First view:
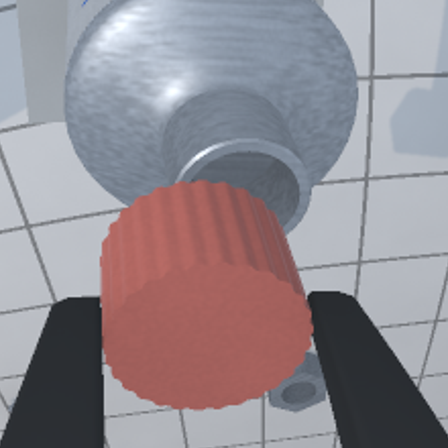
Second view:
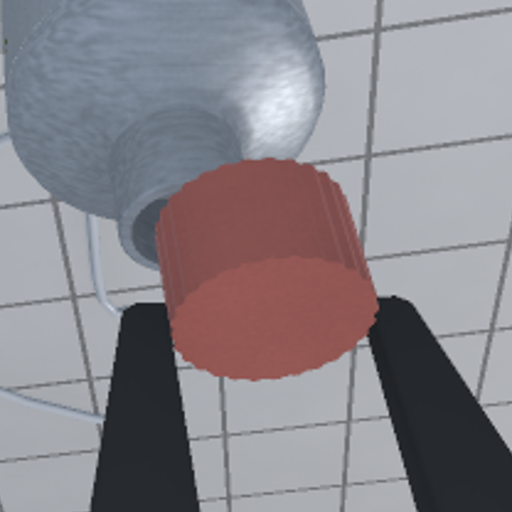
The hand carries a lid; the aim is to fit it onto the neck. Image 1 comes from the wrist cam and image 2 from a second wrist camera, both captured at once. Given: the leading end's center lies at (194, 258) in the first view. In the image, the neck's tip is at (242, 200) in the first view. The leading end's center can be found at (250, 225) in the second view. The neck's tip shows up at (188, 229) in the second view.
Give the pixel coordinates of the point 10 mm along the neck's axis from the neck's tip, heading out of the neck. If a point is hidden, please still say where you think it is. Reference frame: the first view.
(256, 249)
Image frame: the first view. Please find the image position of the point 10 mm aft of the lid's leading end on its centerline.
(203, 311)
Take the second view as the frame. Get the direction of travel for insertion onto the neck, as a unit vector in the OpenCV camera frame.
[-0.02, -0.71, 0.70]
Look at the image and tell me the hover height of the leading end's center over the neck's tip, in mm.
4.9
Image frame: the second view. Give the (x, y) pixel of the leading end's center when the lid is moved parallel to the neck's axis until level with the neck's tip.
(243, 197)
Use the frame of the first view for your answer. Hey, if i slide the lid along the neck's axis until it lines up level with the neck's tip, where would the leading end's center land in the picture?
(190, 234)
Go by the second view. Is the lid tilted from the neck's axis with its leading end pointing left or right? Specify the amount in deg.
1° right
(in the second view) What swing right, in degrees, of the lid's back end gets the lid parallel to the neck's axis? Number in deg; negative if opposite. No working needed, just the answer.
1
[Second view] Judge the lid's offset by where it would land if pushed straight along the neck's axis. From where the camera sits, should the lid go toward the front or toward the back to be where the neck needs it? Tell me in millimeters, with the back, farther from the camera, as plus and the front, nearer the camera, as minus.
+3.8 mm
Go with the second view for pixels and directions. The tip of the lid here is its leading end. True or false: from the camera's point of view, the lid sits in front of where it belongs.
True
